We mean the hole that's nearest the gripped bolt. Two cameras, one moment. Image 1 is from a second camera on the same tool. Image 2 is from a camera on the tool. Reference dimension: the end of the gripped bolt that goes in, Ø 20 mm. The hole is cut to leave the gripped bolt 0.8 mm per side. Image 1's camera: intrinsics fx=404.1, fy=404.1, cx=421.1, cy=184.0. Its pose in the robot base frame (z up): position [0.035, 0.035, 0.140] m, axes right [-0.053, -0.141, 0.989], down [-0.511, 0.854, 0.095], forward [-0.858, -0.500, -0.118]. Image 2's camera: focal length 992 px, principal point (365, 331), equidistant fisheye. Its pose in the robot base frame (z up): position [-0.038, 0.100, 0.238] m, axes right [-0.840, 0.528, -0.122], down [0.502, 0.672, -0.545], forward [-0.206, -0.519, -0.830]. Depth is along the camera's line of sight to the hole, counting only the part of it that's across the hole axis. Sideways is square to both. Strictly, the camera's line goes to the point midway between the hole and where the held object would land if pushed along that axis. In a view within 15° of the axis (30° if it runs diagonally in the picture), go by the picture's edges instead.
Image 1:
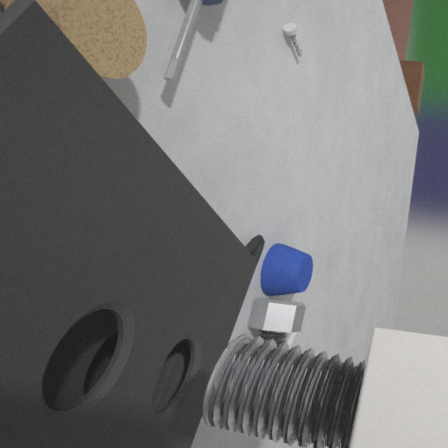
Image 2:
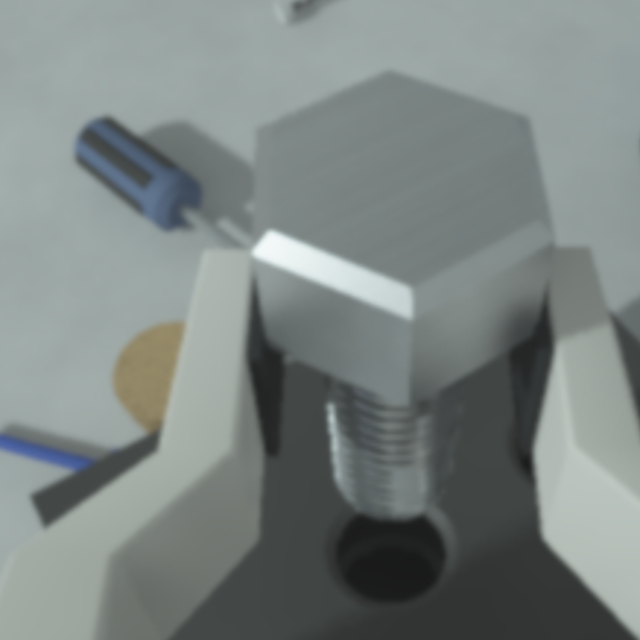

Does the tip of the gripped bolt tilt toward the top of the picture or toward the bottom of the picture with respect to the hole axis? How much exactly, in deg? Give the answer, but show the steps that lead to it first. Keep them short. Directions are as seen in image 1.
Tip at (226, 377)
20 mm back along its center line: (311, 396)
If it were straight, that would be at (313, 391)
The difference has a component of 5.3 px toward the bottom of the picture
At about 5.07 px/mm, that's 5.3 / 5.07 = 1.0 mm
Its back end leans asin(1.0 / 20) = 3° that way, so its tip points toward the top of the picture
Final answer: up, 3°
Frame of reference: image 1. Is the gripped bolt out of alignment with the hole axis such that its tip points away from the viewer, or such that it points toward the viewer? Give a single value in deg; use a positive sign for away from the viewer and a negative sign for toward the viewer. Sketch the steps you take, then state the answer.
If it were straight, the gripped bolt would be seen about 70° from end-on
It's seen about 68° from end-on
Its back end leans 70 - 68 = 2° toward the viewer, so its tip points away from the viewer
Final answer: 2
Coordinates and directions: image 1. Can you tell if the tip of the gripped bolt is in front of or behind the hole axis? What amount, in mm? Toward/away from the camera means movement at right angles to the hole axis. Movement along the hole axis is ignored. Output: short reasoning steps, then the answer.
Image 1: tip at (226, 377), hole at (93, 358)
Image 2: tip at (393, 468), hole at (391, 549)
Let g be the gap along the axis, d the offset away from image 1's camera, and s the offset downward in image 1
s ≈ -0.7 mm
In image 1 it looks 25.7 mm out along the axis: 0.84 g + 0.55 d = 25.7
In image 2 it looks 0.1 mm across the axis (right is positive): 0.82 d + 0.57 s = 0.1
Solving: g = 30.2 mm, d = 0.6 mm
Final answer: behind, 0.6 mm
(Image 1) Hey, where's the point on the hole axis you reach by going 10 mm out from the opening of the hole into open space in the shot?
(136, 366)
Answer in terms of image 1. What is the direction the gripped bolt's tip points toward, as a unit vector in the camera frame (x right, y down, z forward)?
[-0.98, -0.19, 0.06]
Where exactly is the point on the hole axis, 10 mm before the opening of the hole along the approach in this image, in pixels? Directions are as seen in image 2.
(391, 526)
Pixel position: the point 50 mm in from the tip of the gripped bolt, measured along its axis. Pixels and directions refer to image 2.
(397, 289)
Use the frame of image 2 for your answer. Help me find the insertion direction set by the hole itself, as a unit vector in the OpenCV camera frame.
[0.02, 0.60, 0.80]
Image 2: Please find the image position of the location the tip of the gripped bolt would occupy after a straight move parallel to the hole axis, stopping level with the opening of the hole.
(391, 545)
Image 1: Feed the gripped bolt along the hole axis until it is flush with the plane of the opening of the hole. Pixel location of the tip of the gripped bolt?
(96, 356)
